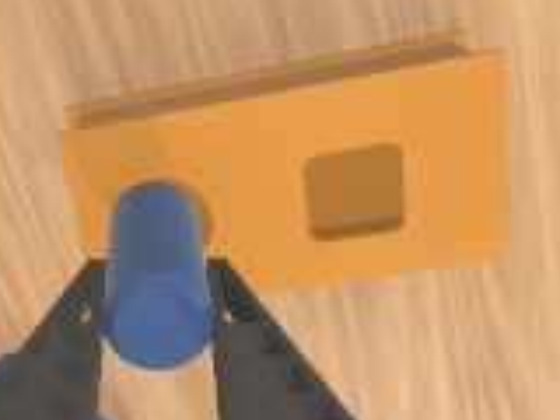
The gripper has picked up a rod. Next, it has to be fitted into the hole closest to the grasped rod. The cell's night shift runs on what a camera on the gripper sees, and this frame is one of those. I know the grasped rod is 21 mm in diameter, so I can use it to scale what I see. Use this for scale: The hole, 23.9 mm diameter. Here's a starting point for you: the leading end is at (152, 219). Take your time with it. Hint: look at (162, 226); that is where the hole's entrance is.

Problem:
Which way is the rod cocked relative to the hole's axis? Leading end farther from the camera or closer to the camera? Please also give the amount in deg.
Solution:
0.0°

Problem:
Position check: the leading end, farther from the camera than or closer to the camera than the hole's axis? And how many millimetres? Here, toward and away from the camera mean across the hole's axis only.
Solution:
closer, 4.0 mm

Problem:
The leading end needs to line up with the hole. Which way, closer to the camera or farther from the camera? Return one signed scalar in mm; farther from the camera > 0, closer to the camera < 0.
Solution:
+4.0

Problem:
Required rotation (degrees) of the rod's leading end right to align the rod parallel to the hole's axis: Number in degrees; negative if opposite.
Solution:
+0.4

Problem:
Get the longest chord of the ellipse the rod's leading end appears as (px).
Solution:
69 px

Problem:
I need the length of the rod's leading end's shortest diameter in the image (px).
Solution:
64 px

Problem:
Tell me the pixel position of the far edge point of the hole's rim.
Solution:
(164, 269)

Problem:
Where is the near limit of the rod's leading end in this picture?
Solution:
(150, 186)

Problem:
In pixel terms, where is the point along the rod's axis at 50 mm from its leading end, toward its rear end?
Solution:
(157, 315)

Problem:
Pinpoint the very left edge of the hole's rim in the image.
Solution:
(115, 229)

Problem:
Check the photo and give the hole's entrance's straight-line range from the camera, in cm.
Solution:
21.4 cm

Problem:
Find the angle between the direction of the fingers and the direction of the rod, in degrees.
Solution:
4.5°

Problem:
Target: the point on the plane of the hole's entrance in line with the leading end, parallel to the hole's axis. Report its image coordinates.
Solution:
(152, 212)

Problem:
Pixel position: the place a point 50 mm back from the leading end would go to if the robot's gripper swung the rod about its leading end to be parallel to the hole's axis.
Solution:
(156, 315)
